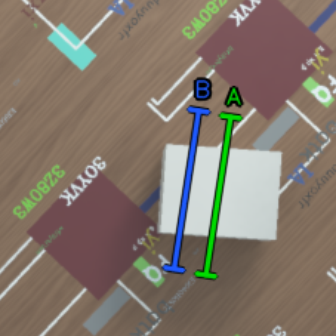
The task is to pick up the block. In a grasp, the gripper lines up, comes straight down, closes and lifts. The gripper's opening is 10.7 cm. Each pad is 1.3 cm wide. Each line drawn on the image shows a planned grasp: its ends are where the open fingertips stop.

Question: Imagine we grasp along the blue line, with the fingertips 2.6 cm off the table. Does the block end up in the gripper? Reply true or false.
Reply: true
